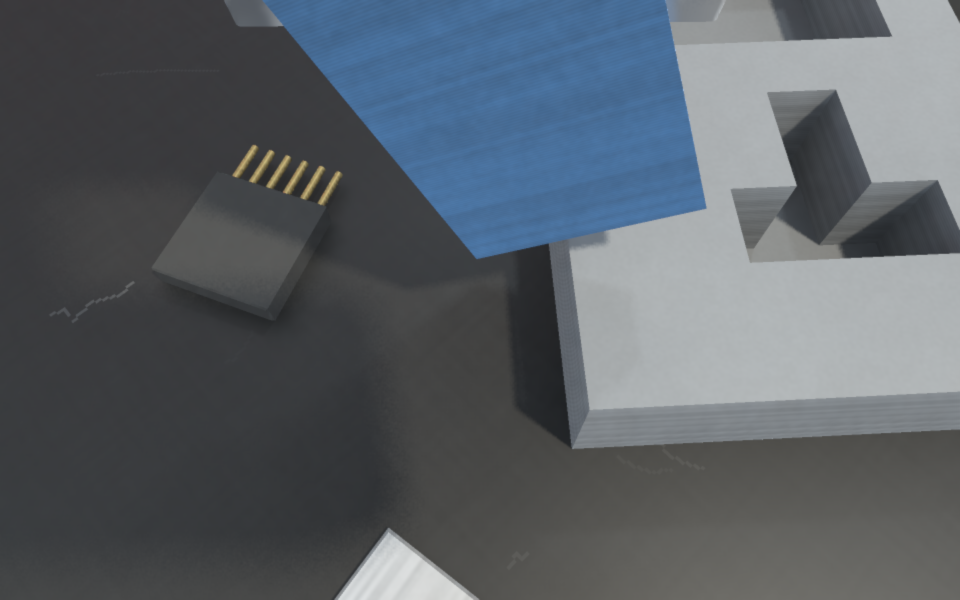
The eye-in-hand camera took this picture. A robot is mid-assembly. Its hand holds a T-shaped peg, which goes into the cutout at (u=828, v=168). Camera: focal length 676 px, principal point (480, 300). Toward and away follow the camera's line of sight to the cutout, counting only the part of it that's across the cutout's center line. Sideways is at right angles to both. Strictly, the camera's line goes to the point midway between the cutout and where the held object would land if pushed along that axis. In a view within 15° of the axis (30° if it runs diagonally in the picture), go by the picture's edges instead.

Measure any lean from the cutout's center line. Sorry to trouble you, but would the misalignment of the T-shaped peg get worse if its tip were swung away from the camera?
Yes
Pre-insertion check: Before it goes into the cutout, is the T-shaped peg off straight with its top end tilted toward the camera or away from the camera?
Its top end is tilted 11° toward the camera.
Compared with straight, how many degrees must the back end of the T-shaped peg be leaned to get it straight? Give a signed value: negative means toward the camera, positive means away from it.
+11°
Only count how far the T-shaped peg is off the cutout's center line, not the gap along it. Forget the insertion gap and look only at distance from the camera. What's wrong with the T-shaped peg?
Too close to the camera.
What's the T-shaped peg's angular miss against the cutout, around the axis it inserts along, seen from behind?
2 degrees clockwise
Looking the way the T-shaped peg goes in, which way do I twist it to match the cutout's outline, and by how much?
Counterclockwise, 2°
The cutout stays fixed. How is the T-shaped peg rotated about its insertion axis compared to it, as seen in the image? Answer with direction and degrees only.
clockwise 2 degrees
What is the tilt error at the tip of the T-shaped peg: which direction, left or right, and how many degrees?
Right, 19°
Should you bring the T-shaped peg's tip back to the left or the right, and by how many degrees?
The left, 19°
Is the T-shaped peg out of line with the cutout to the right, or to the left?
left
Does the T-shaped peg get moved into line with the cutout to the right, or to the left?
right
